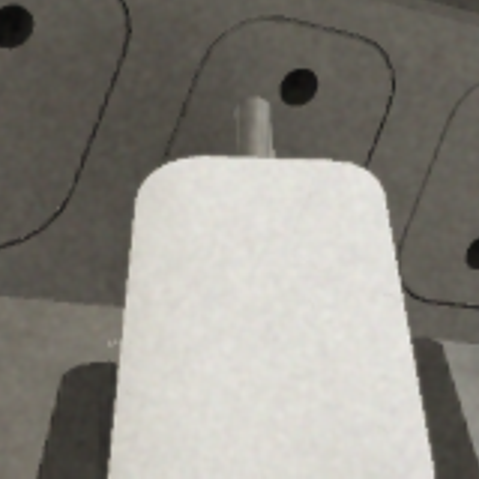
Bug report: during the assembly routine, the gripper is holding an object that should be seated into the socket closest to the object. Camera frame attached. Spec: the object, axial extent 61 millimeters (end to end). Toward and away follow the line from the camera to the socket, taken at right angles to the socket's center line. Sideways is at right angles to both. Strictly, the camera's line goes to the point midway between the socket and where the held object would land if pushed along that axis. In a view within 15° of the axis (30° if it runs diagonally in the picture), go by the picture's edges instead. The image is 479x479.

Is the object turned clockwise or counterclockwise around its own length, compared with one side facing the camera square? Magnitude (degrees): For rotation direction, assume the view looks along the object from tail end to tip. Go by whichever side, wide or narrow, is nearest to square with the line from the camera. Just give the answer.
Clockwise, 7 degrees
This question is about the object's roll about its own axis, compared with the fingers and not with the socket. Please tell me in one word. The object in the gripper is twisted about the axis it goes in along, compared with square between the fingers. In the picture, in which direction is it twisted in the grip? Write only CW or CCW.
CW
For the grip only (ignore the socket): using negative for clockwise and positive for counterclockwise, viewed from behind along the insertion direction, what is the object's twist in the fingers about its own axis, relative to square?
-7°
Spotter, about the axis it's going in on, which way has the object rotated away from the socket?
Counterclockwise
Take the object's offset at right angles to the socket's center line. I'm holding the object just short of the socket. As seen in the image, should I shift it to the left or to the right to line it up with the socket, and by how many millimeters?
To the right, 3.8 mm
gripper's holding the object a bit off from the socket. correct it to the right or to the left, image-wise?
to the right
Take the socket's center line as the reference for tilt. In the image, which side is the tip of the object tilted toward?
Right
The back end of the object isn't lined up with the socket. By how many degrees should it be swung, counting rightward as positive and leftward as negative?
+20°
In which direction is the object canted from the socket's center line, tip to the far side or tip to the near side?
Near side
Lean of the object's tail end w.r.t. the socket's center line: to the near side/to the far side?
Far side
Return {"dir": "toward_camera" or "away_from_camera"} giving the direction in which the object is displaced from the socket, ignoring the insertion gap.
{"dir": "toward_camera"}
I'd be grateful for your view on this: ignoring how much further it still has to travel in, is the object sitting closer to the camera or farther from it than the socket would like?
closer
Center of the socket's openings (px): (273, 153)
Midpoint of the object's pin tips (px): (245, 164)
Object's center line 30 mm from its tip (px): (250, 400)
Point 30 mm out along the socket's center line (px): (362, 307)
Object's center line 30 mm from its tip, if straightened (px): (331, 330)
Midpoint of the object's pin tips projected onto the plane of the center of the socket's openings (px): (237, 149)
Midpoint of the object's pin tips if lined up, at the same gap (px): (282, 168)
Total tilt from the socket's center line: 21 degrees
